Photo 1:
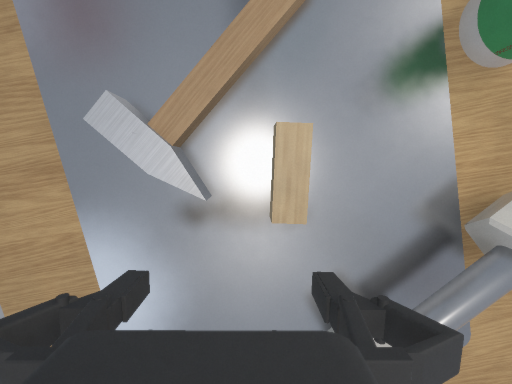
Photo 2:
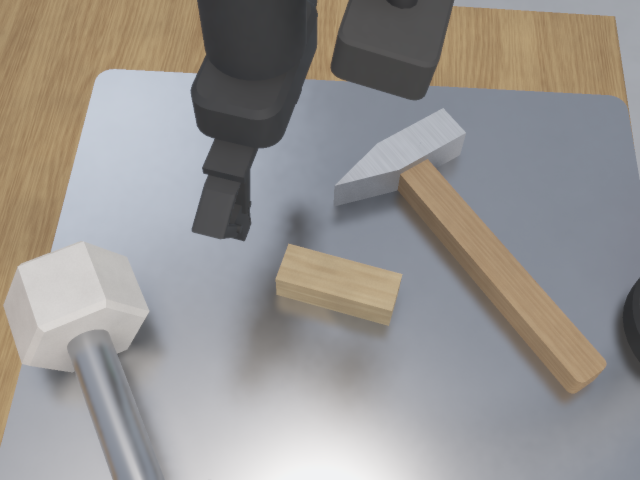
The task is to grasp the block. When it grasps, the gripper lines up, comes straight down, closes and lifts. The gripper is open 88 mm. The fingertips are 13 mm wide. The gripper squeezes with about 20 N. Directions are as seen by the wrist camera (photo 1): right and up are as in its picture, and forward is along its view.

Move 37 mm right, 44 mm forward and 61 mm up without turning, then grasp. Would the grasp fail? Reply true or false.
false

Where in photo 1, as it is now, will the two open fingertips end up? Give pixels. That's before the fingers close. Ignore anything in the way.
(227, 174) and (348, 176)

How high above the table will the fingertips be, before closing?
17 mm

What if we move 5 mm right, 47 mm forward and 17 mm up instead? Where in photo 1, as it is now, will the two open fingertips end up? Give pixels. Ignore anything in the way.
(185, 234) and (304, 236)

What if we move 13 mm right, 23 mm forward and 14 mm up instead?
(186, 246) and (323, 247)

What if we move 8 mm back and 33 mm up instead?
(143, 222) and (315, 224)

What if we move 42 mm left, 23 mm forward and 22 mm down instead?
(100, 302) and (238, 303)

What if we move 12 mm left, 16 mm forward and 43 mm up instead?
(141, 200) and (285, 202)

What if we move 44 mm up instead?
(149, 200) and (311, 202)
